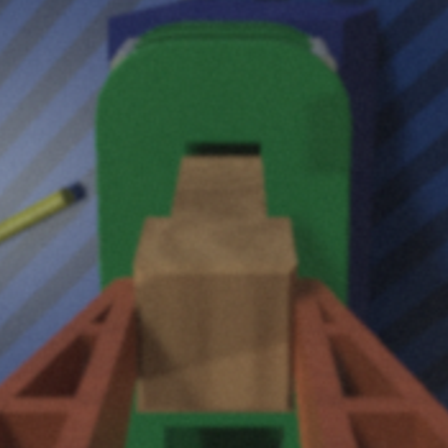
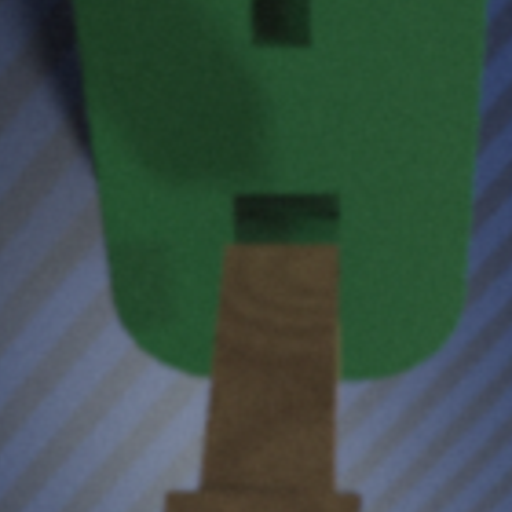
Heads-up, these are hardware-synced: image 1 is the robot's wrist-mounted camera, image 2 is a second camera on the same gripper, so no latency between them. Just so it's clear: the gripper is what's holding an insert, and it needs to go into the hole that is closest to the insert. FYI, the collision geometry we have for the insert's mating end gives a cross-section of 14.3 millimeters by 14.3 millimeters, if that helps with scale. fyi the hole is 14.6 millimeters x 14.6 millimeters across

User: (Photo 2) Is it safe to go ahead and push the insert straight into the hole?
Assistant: Yes. It's lined up and straight, so guide it straight in.
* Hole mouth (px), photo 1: (223, 178)
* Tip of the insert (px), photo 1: (221, 194)
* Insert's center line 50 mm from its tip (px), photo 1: (217, 299)
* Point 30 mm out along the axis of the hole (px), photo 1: (220, 228)
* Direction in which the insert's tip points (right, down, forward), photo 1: [0.00, -0.22, 0.98]
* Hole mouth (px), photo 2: (286, 237)
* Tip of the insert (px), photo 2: (283, 288)
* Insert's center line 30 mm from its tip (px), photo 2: (273, 455)
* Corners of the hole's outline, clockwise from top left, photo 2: (229, 193), (340, 193), (340, 280), (234, 279)
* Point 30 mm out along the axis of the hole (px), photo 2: (277, 390)
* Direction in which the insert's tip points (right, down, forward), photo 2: [0.01, -0.67, 0.74]
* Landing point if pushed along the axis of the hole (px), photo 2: (286, 237)
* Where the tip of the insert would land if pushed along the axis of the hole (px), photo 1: (222, 178)
